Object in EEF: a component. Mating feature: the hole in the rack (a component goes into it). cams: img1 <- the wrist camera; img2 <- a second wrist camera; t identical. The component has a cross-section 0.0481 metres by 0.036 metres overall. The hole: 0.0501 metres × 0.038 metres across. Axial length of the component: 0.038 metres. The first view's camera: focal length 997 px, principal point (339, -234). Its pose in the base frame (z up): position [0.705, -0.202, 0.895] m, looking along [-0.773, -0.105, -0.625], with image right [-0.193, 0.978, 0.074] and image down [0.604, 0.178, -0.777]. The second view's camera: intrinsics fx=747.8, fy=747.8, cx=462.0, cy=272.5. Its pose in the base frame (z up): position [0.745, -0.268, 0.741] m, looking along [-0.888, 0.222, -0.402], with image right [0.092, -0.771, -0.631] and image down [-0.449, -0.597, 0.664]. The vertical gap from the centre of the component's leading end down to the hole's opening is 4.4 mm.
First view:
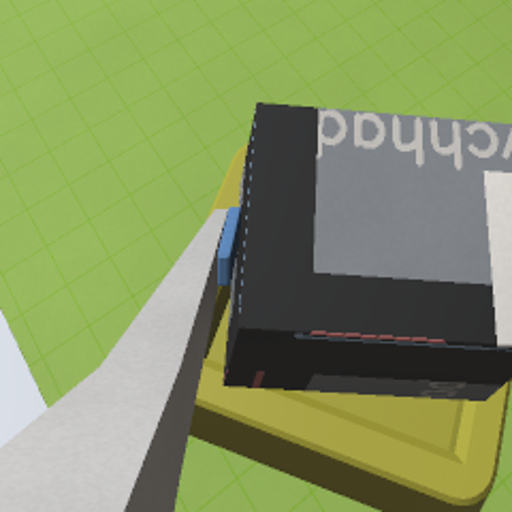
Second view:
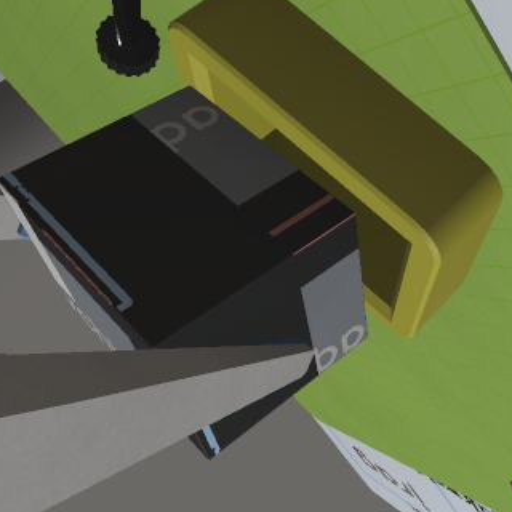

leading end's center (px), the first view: (356, 286)
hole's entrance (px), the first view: (352, 295)
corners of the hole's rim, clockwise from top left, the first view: (266, 169), (494, 246), (456, 448), (195, 349)
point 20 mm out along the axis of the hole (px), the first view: (361, 246)
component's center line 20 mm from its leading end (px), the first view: (373, 253)
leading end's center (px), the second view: (282, 213)
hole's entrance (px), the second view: (299, 201)
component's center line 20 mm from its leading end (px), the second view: (195, 267)
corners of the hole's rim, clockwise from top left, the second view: (196, 65), (402, 241), (384, 314), (221, 171)
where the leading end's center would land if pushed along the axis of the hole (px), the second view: (298, 199)
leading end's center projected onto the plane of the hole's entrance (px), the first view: (354, 296)
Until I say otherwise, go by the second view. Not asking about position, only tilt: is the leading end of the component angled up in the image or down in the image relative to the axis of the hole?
down
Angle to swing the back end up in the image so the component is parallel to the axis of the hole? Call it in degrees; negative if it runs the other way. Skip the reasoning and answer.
-8
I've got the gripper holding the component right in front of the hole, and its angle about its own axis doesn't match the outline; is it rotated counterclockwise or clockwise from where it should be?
It's rotated 17° counterclockwise from where it should be.
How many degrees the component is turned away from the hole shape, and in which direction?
17° counterclockwise
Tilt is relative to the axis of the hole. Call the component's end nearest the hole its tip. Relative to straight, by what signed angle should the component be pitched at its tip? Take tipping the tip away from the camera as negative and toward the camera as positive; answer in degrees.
+4°
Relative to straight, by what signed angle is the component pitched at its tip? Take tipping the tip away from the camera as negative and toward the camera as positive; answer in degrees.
-4°
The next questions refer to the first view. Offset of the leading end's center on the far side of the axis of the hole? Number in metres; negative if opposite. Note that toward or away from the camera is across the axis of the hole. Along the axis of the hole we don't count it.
-0.0002
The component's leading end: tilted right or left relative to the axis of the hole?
left
